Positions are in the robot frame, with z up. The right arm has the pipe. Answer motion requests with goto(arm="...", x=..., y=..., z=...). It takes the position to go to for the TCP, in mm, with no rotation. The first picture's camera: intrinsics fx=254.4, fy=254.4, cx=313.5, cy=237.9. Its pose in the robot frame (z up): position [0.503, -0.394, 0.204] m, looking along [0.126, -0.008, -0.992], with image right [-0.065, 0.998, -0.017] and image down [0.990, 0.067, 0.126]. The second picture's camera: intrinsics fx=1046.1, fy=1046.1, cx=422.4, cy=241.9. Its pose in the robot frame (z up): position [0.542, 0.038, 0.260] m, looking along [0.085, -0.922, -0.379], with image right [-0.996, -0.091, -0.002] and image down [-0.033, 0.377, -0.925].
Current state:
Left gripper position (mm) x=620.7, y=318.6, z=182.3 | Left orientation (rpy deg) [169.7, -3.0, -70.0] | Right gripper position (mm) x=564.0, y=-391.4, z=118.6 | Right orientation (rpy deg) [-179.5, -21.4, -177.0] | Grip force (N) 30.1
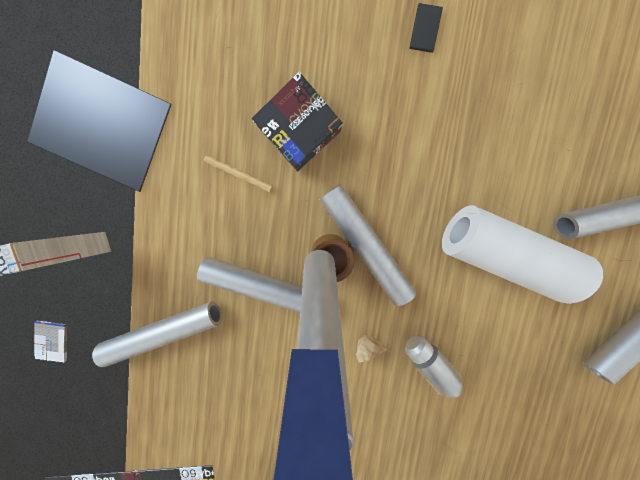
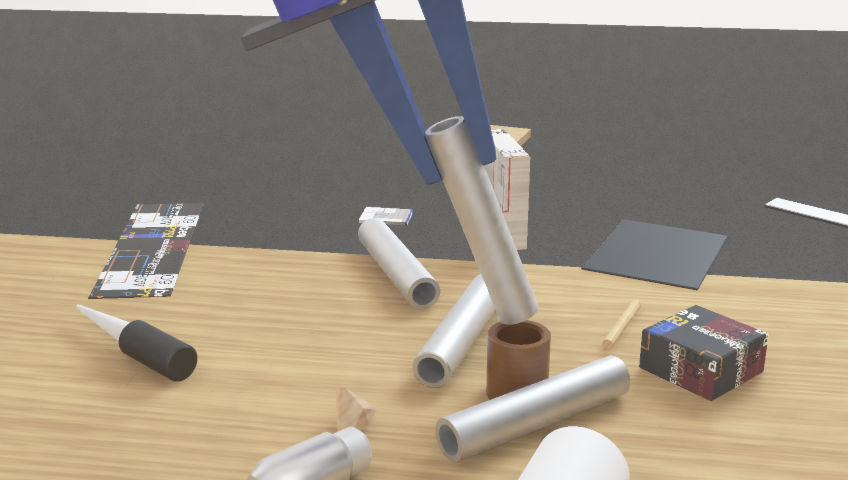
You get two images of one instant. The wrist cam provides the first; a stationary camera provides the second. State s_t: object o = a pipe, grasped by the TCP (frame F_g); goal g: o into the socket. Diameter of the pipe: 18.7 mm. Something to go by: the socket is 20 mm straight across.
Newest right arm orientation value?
[-179.5, -21.4, -177.0]
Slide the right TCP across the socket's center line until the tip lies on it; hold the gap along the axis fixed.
goto(arm="right", x=563.7, y=-383.2, z=118.6)
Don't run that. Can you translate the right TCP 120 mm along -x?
goto(arm="right", x=444.0, y=-391.4, z=118.6)
